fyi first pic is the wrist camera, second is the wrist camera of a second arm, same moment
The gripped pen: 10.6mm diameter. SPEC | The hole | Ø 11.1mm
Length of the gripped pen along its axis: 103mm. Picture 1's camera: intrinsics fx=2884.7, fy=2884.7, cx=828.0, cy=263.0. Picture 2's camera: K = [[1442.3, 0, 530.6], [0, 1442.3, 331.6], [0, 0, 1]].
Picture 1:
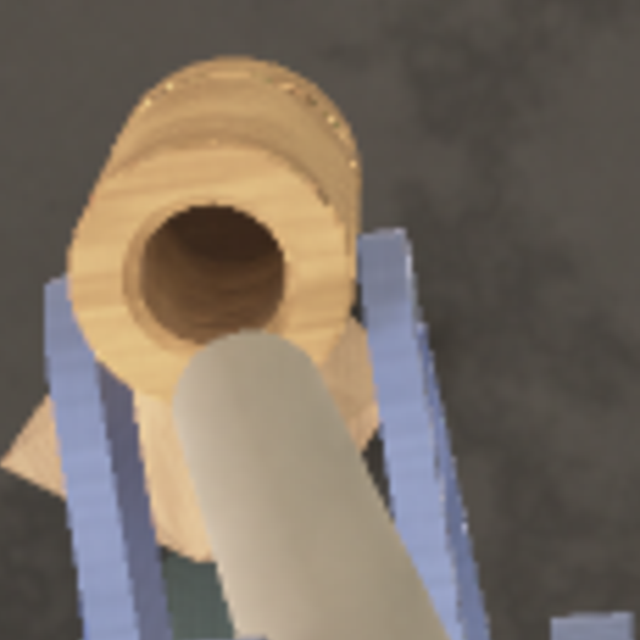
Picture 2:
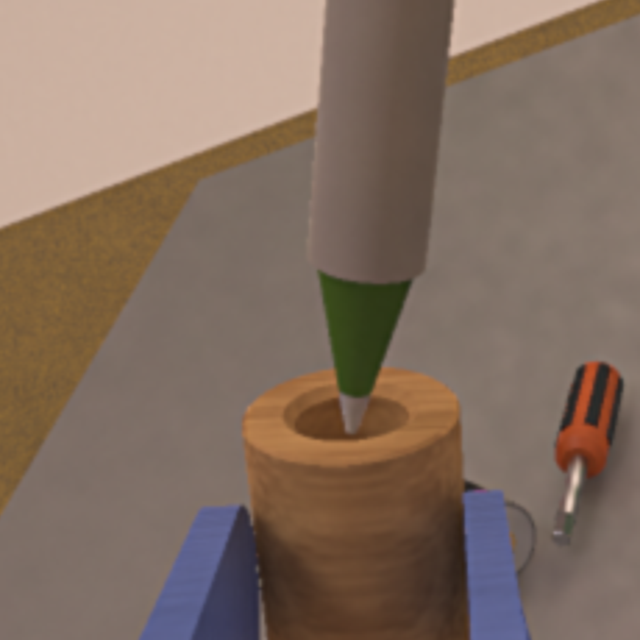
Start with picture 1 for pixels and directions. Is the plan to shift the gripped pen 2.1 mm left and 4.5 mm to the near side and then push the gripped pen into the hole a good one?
Not yet. Tilt the gripped pen's tail end 8.5 degrees left and 2.6 degrees to the far side, pivoting on its leading end. Then make that move, and push it straight in.
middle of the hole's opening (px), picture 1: [211, 279]
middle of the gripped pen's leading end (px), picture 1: [226, 342]
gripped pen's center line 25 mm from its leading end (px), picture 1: [262, 436]
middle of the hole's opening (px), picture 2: [351, 409]
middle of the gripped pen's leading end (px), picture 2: [351, 430]
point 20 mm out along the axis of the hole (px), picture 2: [335, 214]
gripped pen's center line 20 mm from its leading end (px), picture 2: [369, 231]
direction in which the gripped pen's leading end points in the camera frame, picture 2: [-0.13, 0.91, 0.39]
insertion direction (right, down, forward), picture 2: [0.03, 0.92, 0.40]
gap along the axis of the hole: 0.2 mm
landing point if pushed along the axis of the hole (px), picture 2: [351, 433]
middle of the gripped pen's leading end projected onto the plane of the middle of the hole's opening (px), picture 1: [226, 341]
